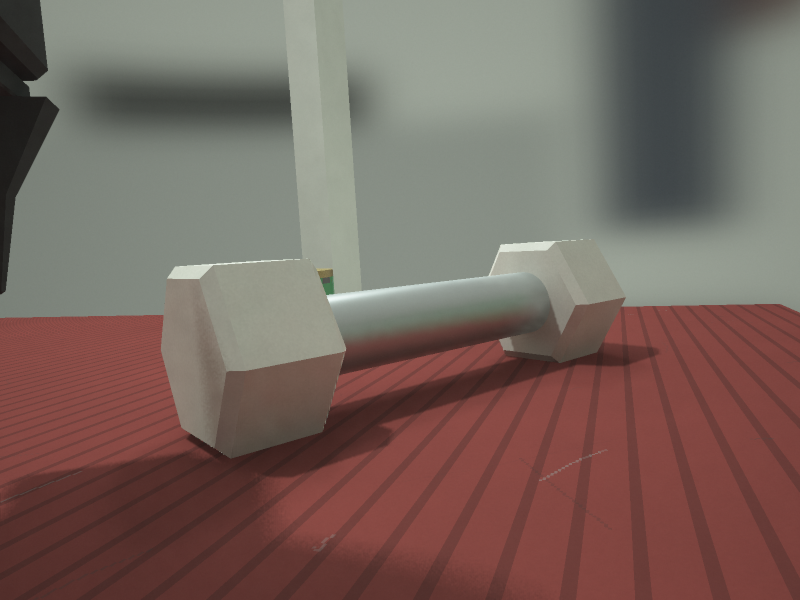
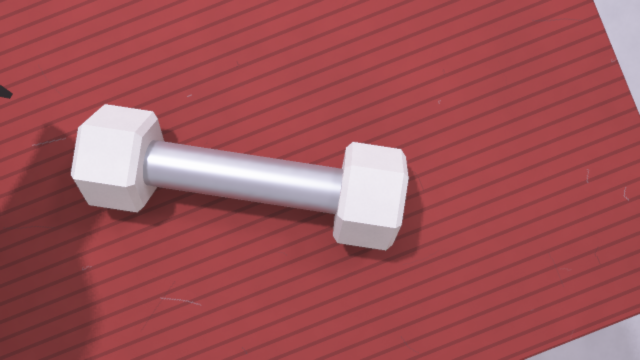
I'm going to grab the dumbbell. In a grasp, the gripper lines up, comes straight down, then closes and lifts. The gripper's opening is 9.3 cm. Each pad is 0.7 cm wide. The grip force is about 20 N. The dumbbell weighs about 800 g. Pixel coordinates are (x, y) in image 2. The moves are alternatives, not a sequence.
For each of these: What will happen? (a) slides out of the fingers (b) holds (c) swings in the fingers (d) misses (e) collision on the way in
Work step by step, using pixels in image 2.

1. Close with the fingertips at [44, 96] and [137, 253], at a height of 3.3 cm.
Way in: clear.
The fingers overlap it by 1.3 cm from their tips.
They meet a corner or a slope.
That's too steep for friction to hold.
Answer: a

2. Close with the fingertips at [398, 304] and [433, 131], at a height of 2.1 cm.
Way in: clear.
Between the pads: nothing. They close 0.6 cm to the side of it.
Answer: d
